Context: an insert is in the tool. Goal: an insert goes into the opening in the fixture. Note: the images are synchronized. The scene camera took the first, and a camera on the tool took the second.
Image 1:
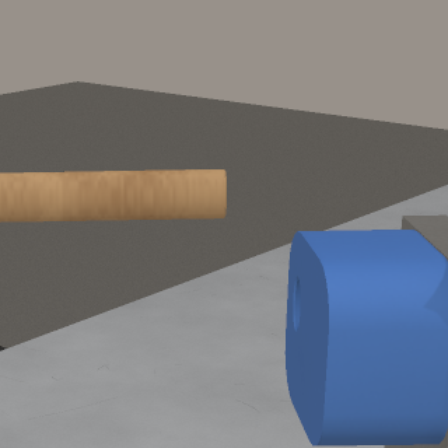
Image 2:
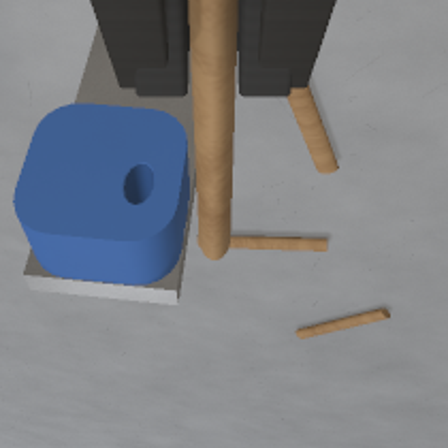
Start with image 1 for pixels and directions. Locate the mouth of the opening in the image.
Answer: (296, 304)

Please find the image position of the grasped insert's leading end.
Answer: (225, 193)

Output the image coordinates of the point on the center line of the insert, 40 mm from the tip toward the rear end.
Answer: (42, 196)

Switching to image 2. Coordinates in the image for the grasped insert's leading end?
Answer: (214, 236)

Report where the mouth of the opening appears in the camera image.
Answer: (138, 182)

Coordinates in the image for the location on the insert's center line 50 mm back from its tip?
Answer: (213, 75)

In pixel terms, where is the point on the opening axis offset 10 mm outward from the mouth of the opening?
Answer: (135, 159)

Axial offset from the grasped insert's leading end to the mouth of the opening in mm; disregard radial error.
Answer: 12.6 mm

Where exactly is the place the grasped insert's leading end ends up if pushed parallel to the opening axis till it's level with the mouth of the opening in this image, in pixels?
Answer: (214, 263)

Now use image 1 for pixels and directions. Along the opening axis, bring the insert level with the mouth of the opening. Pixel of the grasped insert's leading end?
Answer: (282, 192)

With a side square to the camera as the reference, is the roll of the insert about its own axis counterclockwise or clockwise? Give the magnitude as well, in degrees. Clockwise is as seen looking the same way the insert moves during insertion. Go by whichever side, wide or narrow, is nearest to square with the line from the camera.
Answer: clockwise, 8°

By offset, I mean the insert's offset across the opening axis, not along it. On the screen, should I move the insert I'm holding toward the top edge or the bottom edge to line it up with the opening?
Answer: bottom

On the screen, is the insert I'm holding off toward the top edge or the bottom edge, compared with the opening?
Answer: top

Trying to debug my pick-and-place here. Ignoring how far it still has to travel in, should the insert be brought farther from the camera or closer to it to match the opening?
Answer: Closer

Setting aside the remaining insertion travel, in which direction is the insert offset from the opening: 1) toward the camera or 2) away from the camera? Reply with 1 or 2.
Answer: 2

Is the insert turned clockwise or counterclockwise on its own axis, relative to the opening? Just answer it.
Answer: counterclockwise

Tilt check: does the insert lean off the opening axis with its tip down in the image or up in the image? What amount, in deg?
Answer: 0°
